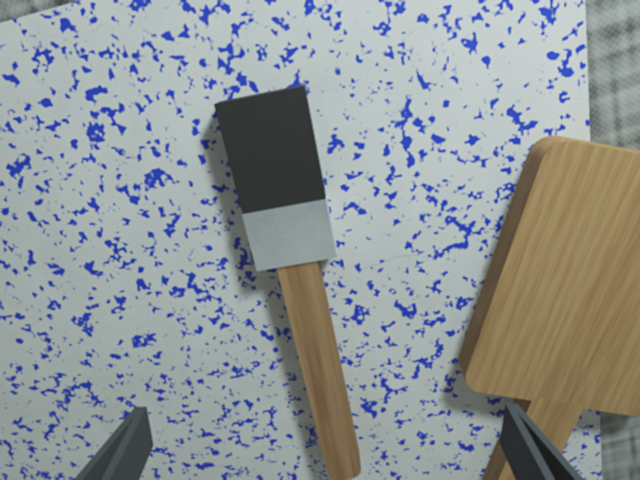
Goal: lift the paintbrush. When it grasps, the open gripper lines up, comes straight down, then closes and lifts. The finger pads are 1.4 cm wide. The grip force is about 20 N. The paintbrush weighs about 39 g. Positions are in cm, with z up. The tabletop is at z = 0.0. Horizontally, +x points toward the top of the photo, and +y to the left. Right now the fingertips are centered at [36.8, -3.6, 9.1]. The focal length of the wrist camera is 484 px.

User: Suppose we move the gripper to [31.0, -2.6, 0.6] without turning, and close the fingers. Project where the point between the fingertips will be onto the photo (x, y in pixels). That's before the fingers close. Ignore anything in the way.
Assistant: [304, 393]

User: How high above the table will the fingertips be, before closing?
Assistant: 0.6 cm

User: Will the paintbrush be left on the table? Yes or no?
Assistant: No
